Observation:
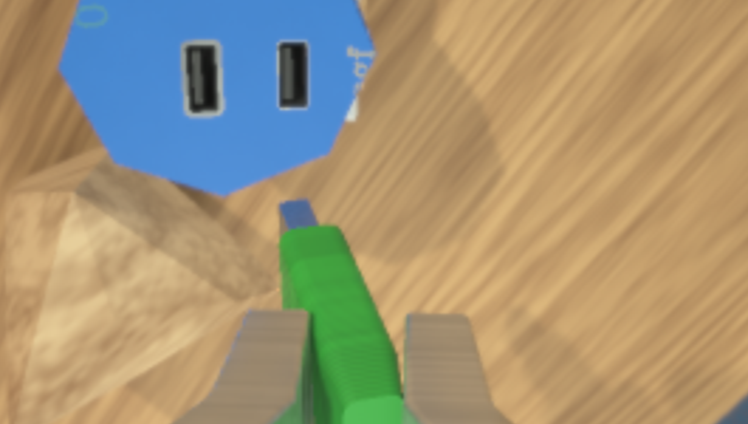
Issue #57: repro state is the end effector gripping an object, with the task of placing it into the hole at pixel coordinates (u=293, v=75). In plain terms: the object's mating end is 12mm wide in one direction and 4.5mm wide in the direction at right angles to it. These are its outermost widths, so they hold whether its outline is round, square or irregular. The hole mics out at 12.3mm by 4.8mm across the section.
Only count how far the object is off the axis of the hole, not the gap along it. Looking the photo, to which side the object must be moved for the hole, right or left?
Right

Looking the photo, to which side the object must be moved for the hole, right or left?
Right

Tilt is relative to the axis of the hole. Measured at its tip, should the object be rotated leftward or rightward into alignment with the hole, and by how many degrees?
Rightward, 9°

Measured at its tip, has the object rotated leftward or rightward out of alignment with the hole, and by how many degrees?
Leftward, 9°

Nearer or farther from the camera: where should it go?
nearer

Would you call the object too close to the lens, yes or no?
No

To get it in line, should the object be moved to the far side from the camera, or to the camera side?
To the camera side, 11.0 mm.

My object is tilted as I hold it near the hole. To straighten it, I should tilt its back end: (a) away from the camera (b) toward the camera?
b

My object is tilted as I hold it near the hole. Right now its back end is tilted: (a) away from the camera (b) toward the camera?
a
